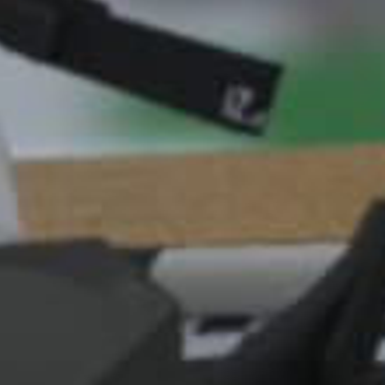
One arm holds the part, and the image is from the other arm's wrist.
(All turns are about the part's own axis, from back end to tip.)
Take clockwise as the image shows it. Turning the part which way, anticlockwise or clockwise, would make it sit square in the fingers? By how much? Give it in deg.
anticlockwise, 17 degrees

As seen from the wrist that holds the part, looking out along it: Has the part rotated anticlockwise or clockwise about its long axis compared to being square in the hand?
anticlockwise

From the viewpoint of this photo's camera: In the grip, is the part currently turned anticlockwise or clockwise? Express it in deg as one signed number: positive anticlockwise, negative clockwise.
-17

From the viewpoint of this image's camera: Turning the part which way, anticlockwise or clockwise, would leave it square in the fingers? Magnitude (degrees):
anticlockwise, 17 degrees
